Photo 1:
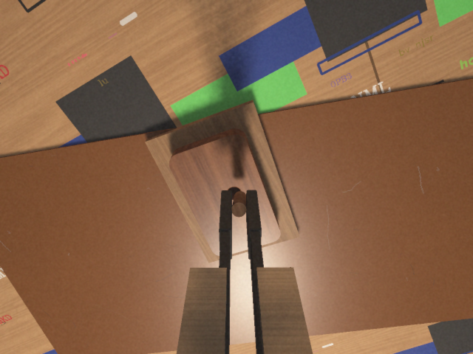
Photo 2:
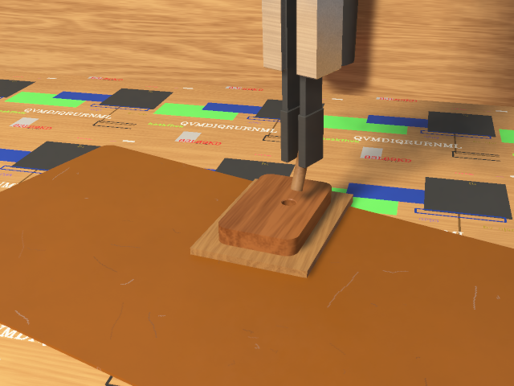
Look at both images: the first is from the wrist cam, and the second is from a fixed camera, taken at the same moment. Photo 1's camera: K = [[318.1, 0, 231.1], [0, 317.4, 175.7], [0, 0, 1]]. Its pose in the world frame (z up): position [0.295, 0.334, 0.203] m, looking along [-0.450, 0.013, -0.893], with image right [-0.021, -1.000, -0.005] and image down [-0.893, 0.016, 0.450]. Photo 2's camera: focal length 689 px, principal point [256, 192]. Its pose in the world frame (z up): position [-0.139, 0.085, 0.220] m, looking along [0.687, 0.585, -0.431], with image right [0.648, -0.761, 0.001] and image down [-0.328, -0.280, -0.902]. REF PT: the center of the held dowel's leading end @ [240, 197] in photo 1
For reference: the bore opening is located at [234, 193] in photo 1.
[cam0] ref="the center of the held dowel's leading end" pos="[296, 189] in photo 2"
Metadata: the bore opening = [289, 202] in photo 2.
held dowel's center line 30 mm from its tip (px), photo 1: [239, 207]
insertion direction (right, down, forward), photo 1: [0.00, -0.45, 0.89]
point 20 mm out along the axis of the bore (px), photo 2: [289, 174]
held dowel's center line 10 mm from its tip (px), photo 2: [299, 175]
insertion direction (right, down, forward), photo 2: [0.00, 0.90, 0.43]
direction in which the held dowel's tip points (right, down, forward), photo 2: [-0.19, 0.97, 0.16]
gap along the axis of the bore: 9.4 mm
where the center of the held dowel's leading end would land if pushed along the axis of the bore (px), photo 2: [296, 202]
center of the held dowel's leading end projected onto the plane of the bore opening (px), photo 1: [240, 190]
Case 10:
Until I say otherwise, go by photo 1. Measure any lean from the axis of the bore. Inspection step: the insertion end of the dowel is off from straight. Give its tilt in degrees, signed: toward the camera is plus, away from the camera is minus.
-19°
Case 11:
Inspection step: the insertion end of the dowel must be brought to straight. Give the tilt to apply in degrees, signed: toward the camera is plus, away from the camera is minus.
19°
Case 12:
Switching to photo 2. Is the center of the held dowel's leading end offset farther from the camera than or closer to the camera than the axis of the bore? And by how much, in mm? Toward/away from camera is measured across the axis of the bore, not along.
closer, 0.5 mm
